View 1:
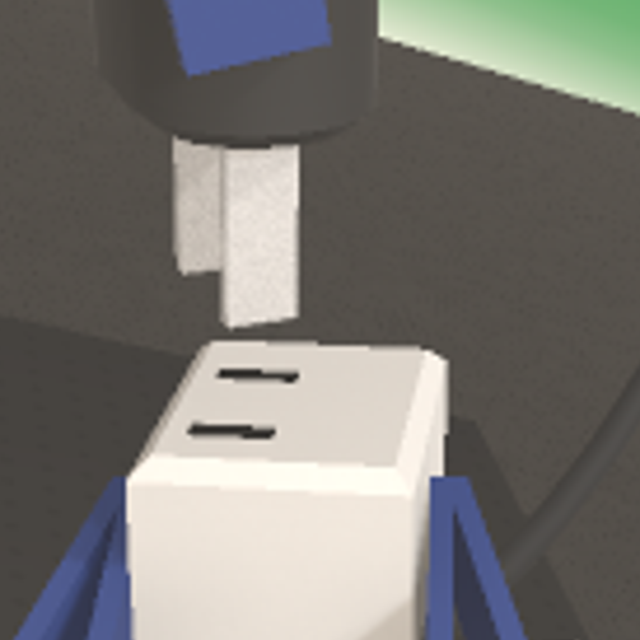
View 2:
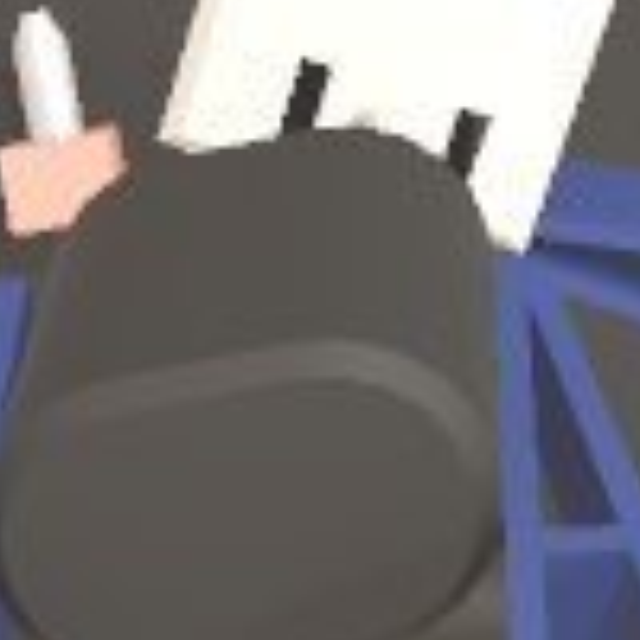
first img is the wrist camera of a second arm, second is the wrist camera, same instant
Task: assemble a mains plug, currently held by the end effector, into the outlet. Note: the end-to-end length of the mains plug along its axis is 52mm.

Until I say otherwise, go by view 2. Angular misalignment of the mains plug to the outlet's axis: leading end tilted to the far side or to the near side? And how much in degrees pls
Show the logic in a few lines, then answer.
If it were straight, the mains plug would be seen about 24° from end-on
It's seen about 23° from end-on
Its back end leans 24 - 23 = 1° to the near side, so its leading end points to the far side
Final answer: far side, 1°
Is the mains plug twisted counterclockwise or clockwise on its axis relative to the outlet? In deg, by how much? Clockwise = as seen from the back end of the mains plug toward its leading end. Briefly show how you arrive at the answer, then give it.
Across its leading end, its midline runs from (196, 184) to (381, 146)
Matched to the outlet, that would run from (196, 139) to (380, 191)
So it's rolled about 30° counterclockwise
Final answer: counterclockwise, 30°
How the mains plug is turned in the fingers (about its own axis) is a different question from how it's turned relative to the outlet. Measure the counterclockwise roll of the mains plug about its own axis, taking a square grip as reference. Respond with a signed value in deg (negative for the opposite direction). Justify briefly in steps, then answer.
Across its leading end, its midline runs from (196, 184) to (381, 146)
Square in the fingers, that would run from (193, 169) to (384, 161)
So it's rolled about 10° counterclockwise
Final answer: 10
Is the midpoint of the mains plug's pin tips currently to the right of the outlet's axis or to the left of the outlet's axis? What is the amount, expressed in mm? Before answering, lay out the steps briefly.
Leading end at (288, 165), outlet at (383, 129)
Gap along the axis ≈ 7.7 mm
Pushed straight in, it lands at (300, 126)
Its miss has a component of 80.7 px left
Scale that way ≈ 13.0 px/mm
Offset = 80.7 / 13.0 = 6.2 mm
Final answer: left, 6.2 mm
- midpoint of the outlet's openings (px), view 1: (244, 402)
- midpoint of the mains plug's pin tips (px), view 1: (235, 294)
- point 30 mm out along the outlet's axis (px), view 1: (236, 62)
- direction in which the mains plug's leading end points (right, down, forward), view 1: [-0.04, 0.91, 0.42]
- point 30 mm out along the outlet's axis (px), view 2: (344, 302)
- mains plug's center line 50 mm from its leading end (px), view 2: (242, 509)
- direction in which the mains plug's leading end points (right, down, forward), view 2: [-0.03, -0.35, 0.94]
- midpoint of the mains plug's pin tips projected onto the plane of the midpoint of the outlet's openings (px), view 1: (237, 375)
